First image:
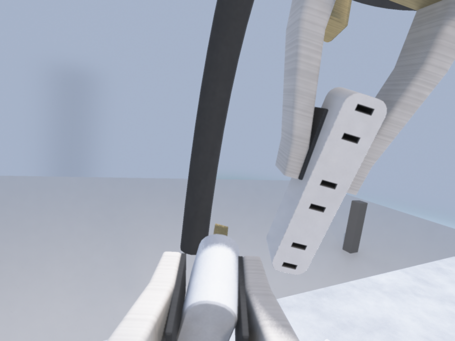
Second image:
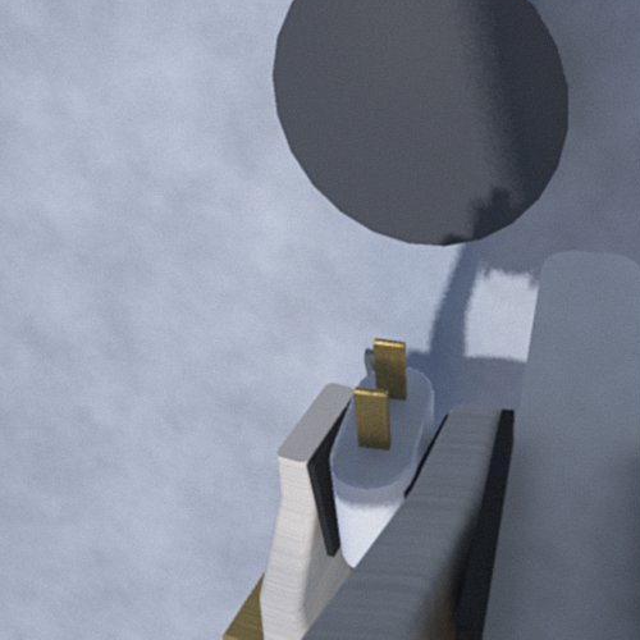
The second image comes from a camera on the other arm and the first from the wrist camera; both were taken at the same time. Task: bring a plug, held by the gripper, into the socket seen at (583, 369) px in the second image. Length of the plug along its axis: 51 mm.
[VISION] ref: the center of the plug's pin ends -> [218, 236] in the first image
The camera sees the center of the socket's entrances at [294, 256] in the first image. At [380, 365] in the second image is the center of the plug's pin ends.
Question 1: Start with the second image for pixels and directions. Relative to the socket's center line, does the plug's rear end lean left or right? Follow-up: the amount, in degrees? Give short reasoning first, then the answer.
Tip at [380, 365]
50 mm back along its center line: [389, 506]
If it were straight, that would be at [397, 520]
The difference has a component of 9.9 px left
At about 4.42 px/mm, that's 9.9 / 4.42 = 2.2 mm
Its rear end leans asin(2.2 / 50) = 3° that way, so its tip points right
Final answer: Left, 3°
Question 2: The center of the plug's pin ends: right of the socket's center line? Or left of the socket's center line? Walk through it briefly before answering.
Tip at [380, 365], socket at [583, 369]
Gap along the axis ≈ 0.9 mm
Pushed straight in, it lands at [379, 361]
Its miss has a component of 203.9 px left
Scale that way ≈ 5.07 px/mm
Offset = 203.9 / 5.07 = 40.2 mm
Final answer: Left
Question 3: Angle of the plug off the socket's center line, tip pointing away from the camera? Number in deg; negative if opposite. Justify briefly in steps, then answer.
Tip at [380, 365]
50 mm back along its center line: [389, 506]
If it were straight, that would be at [397, 520]
The difference has a component of 14.5 px away from the camera
At about 3.78 px/mm, that's 14.5 / 3.78 = 3.8 mm
Its rear end leans asin(3.8 / 50) = 4° that way, so its tip points toward the camera
Final answer: -4
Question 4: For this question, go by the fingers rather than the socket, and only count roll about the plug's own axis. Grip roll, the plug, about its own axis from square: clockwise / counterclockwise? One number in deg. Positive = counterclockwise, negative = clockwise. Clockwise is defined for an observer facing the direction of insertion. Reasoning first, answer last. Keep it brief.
Across its tip, its midline runs from [364, 363] to [396, 367]
Square in the fingers, that would run from [365, 360] to [394, 369]
So it's rolled about 12° clockwise
Final answer: -12
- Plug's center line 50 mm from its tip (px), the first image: [204, 331]
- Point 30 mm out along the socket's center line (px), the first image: [310, 303]
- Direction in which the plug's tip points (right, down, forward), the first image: [0.06, -0.43, 0.90]
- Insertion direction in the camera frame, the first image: [-0.02, -0.38, 0.92]
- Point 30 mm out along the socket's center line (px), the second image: [576, 467]
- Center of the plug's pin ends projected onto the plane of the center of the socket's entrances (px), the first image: [218, 234]
